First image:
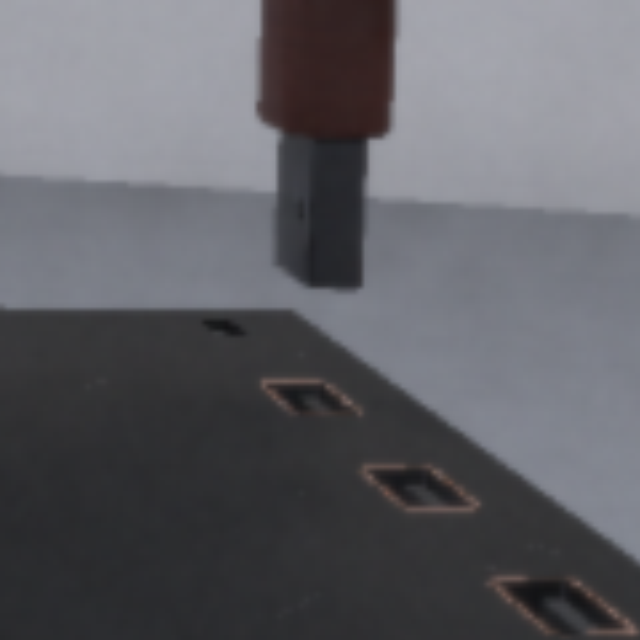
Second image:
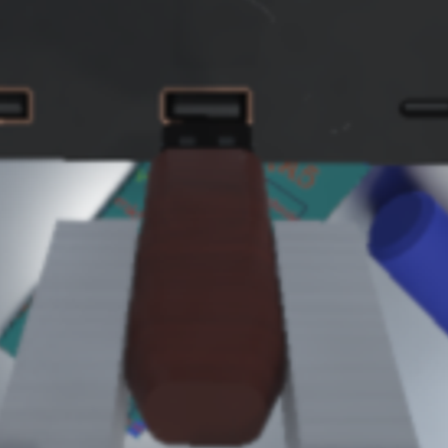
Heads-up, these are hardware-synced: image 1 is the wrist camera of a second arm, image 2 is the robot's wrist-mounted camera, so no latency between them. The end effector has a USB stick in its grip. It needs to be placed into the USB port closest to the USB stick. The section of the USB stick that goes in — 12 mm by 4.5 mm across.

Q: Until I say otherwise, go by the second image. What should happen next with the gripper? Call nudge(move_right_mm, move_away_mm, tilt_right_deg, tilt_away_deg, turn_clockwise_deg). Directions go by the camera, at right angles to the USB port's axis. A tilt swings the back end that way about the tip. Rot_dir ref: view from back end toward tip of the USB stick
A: nudge(0.0, -0.2, 0, 0, 0)
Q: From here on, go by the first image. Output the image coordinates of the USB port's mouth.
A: x=309, y=398
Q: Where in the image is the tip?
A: x=316, y=277
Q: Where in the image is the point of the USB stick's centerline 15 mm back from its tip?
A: x=324, y=91
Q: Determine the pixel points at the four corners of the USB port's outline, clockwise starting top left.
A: x=261, y=383, x=321, y=383, x=360, y=413, x=297, y=414
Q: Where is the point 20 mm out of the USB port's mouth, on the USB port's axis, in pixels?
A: x=320, y=150
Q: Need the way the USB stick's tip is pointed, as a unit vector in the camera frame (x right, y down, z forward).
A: [-0.04, 1.00, 0.07]
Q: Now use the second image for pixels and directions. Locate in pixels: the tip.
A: x=206, y=137
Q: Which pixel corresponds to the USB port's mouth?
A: x=206, y=106
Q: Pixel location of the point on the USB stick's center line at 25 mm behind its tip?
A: x=206, y=237
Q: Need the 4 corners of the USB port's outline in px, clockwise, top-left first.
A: x=164, y=90, x=249, y=91, x=249, y=123, x=164, y=122
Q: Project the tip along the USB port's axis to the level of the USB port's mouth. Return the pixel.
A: x=206, y=107
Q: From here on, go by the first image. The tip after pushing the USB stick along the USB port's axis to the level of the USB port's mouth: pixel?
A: x=311, y=398
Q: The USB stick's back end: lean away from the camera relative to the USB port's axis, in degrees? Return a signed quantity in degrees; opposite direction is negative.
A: 0
